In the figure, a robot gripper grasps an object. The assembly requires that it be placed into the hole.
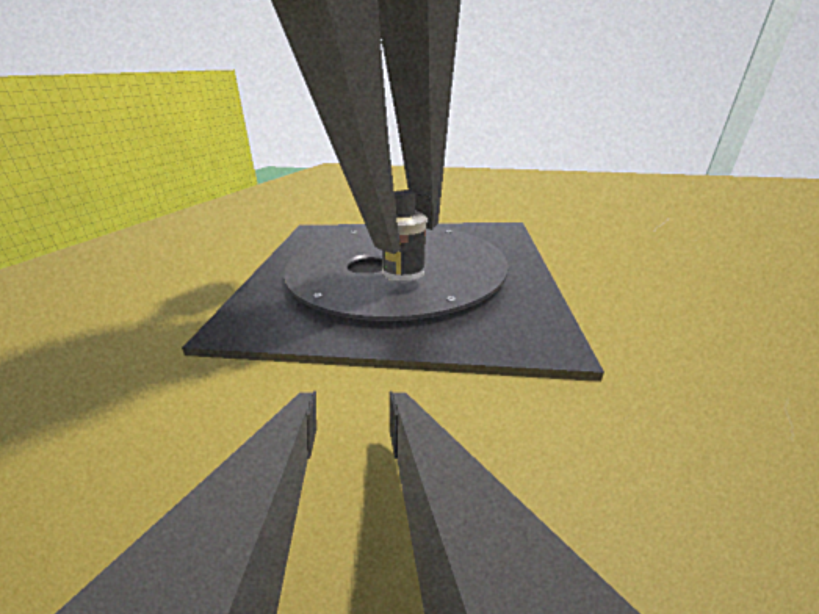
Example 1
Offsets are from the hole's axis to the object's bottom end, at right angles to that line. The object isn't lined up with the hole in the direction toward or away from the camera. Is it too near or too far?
Too near
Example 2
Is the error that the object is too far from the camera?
No
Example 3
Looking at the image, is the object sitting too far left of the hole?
No
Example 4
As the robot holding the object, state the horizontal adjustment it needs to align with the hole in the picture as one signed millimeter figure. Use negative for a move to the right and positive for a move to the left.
+22 mm
